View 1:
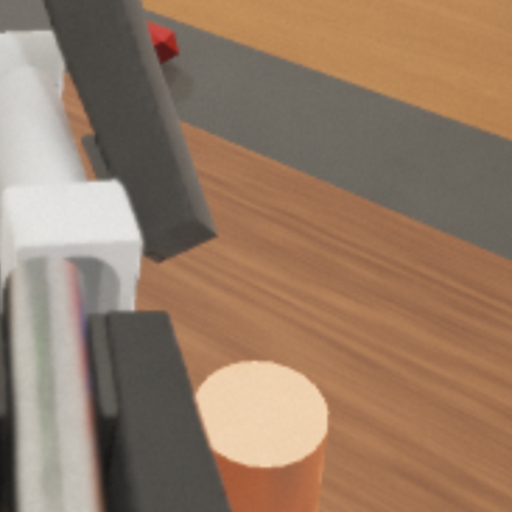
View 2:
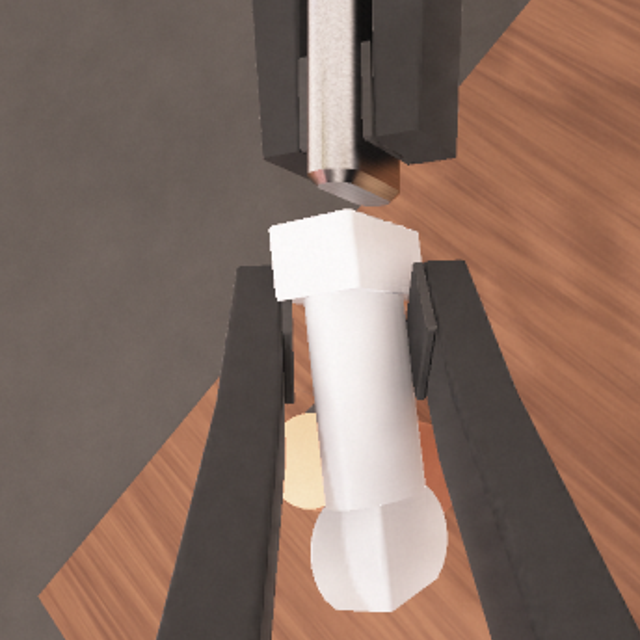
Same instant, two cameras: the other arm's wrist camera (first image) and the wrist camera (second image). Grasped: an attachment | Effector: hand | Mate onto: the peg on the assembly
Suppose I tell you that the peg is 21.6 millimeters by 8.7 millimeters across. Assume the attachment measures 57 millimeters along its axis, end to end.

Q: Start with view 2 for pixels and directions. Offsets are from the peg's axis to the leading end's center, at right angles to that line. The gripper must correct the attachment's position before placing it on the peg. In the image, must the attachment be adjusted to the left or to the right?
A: To the right
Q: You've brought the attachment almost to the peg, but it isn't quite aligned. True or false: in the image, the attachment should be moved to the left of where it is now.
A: False
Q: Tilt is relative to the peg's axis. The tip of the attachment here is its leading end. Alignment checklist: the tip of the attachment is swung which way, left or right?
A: left
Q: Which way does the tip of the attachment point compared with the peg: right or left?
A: Left
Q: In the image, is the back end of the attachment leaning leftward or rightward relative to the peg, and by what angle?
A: Rightward, 6.1°
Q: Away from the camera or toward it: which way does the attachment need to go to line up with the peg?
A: toward
